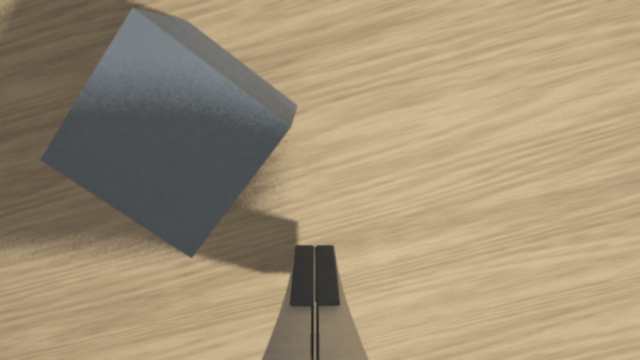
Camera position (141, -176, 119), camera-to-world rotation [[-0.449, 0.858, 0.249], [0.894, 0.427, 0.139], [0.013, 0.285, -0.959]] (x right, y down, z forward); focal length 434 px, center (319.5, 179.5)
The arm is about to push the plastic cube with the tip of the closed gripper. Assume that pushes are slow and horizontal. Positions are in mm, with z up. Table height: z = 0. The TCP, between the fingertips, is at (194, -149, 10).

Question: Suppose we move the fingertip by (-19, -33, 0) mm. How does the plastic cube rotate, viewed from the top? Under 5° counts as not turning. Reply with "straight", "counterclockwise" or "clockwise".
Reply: straight

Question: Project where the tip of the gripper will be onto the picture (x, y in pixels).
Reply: (233, 161)

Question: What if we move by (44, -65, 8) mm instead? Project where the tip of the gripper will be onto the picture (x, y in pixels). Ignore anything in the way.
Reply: (20, 324)

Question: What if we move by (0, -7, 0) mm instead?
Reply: (292, 262)

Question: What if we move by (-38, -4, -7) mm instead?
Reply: (362, 140)

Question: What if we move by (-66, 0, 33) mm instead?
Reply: (489, 52)
